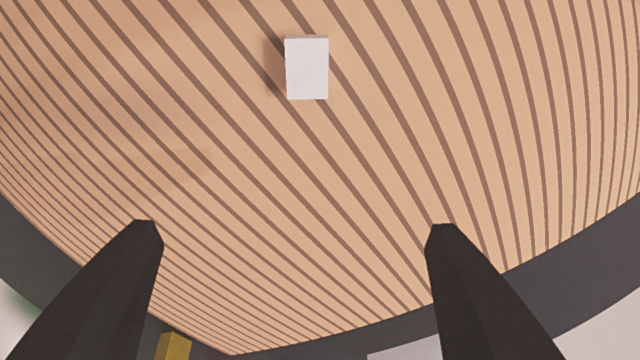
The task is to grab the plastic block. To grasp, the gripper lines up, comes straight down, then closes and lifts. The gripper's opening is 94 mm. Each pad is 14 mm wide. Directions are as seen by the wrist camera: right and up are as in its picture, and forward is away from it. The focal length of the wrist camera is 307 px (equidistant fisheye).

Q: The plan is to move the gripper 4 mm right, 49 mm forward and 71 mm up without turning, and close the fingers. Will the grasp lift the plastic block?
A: Yes.

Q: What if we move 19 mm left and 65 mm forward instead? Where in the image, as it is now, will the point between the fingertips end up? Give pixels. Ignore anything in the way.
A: [266, 214]
